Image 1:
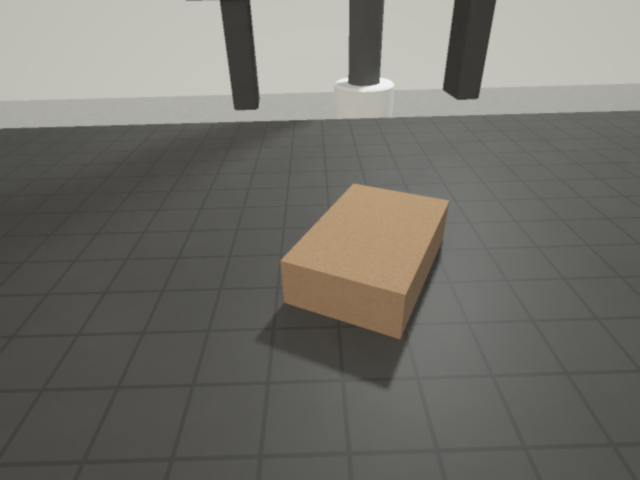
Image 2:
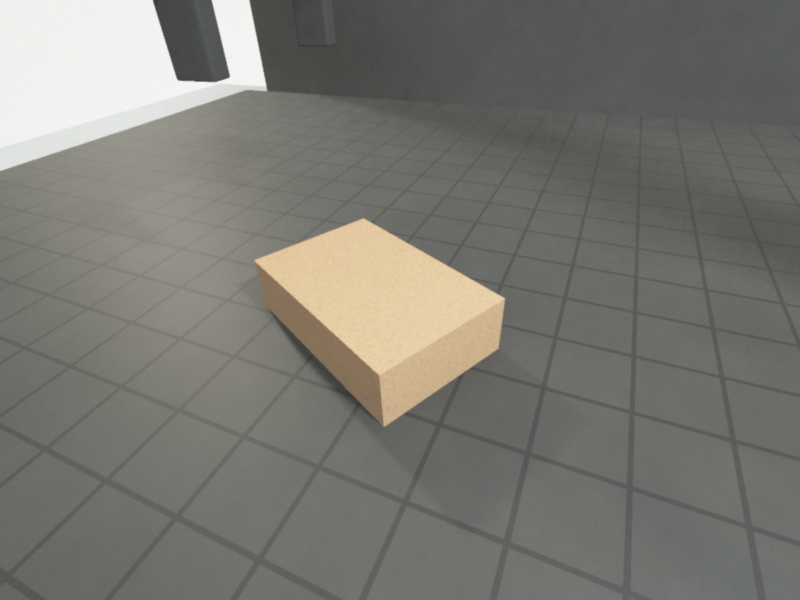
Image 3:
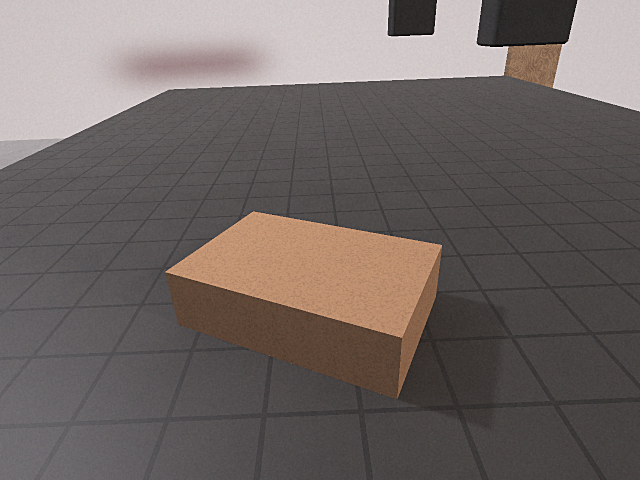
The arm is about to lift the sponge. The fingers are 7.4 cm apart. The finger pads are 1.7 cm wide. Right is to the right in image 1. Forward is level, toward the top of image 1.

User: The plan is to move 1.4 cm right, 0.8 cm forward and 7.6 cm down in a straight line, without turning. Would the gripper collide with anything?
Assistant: No.
